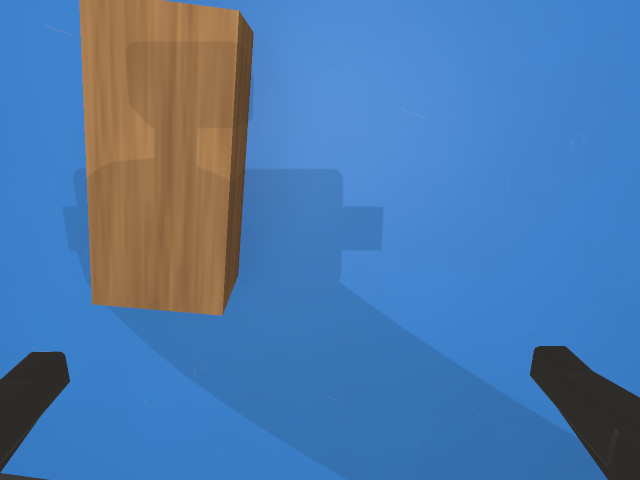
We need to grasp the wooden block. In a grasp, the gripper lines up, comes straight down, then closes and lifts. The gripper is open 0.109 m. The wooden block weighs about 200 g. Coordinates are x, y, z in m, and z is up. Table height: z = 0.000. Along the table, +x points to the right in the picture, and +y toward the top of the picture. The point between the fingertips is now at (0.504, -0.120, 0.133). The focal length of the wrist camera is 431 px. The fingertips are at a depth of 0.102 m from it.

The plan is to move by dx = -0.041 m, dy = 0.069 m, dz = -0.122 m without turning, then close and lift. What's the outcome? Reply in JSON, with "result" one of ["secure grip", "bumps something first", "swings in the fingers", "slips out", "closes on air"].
{"result": "secure grip"}

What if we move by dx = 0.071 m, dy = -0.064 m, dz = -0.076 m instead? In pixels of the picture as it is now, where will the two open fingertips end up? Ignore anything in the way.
(342, 390) and (579, 387)

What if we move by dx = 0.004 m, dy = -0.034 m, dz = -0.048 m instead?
(164, 372) and (461, 368)

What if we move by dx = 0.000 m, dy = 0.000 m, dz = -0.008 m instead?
(84, 349) and (516, 344)

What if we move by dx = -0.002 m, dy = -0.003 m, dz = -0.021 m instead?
(101, 334) and (484, 330)
